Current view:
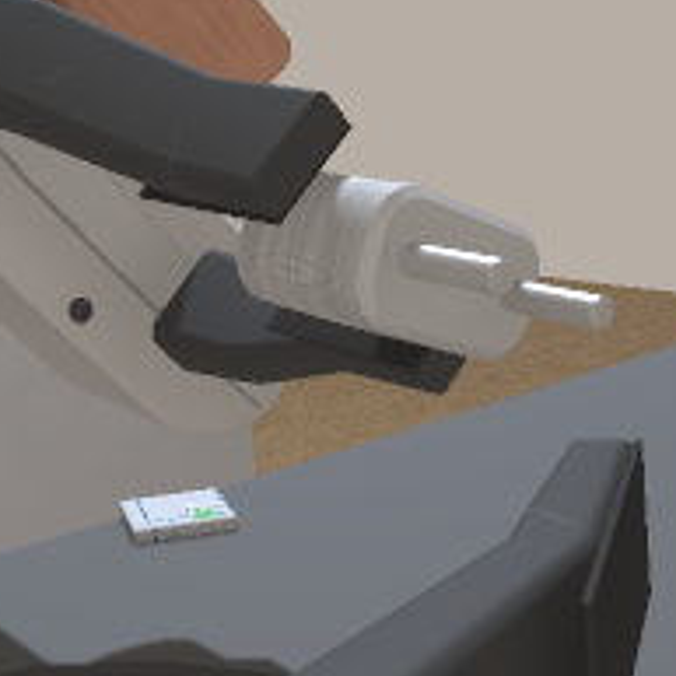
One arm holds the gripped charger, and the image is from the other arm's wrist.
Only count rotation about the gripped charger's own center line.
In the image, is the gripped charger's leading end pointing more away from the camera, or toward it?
Toward

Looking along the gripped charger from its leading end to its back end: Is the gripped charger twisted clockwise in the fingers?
No

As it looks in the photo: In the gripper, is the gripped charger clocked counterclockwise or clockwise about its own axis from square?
Counterclockwise

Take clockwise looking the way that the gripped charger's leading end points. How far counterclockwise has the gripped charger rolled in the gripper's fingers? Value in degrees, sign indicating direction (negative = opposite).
-24.1

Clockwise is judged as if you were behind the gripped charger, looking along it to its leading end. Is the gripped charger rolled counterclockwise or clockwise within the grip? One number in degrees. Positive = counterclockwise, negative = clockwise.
-24.1
